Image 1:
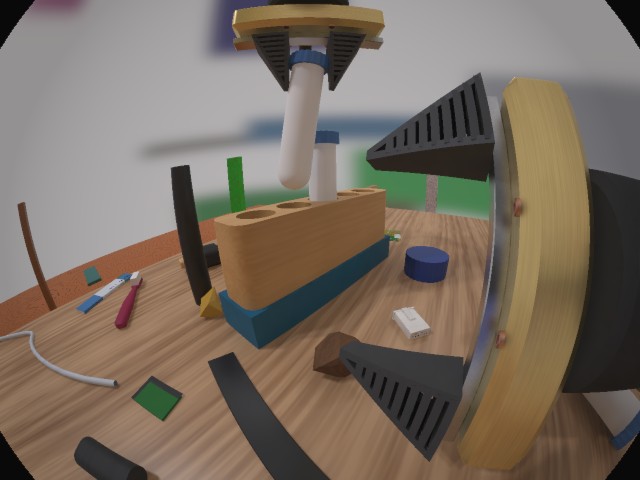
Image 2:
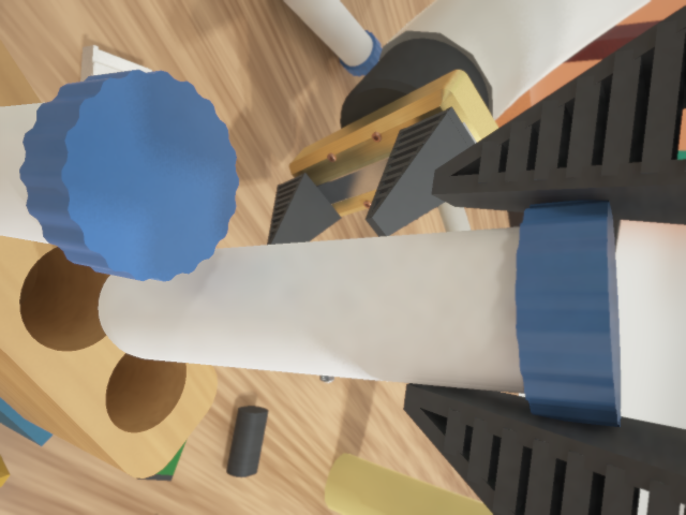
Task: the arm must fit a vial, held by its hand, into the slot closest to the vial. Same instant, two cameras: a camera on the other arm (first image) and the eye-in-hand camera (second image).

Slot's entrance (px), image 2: (78, 296)
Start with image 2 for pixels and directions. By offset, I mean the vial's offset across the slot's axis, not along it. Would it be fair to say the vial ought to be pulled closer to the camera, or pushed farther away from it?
pulled
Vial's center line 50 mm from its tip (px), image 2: (281, 306)
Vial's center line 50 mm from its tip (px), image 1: (300, 125)
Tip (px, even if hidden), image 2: (124, 305)
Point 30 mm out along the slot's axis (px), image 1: (292, 167)
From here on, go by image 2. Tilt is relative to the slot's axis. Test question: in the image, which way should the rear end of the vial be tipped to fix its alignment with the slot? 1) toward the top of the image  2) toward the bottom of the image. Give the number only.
2
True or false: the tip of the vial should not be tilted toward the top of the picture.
False
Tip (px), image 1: (292, 189)
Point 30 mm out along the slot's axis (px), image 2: (154, 315)
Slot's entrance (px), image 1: (293, 205)
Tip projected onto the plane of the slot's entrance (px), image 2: (93, 297)
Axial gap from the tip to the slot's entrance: 13.2 mm
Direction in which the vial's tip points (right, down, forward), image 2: [-0.86, 0.04, 0.51]
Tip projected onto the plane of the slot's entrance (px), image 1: (293, 206)
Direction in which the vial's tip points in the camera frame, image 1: [-0.12, 0.94, 0.31]
